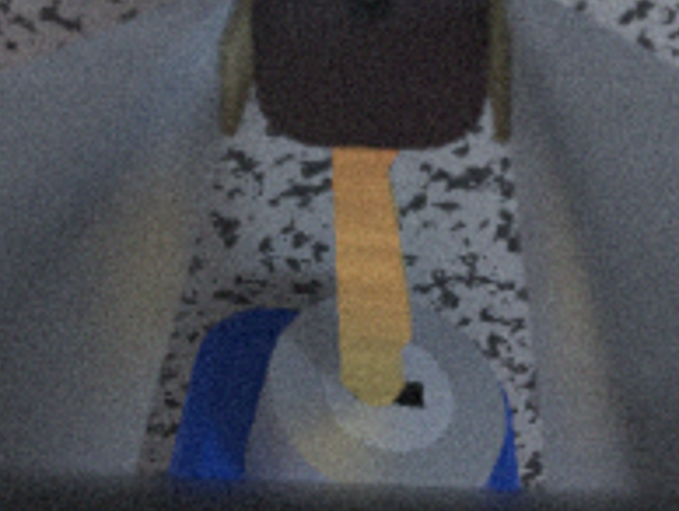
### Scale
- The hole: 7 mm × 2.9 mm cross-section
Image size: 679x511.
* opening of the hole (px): (388,390)
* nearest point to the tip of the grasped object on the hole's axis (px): (389,387)
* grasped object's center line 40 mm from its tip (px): (371,60)
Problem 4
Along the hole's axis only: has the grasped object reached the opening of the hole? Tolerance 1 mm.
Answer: yes
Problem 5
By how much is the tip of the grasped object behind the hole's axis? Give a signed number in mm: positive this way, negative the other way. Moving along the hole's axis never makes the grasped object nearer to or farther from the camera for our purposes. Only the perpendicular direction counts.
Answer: -1
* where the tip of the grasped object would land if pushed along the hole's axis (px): (377,396)
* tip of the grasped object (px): (378,393)
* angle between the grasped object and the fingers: 73 deg
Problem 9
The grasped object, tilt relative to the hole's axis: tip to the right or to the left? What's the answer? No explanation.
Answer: right
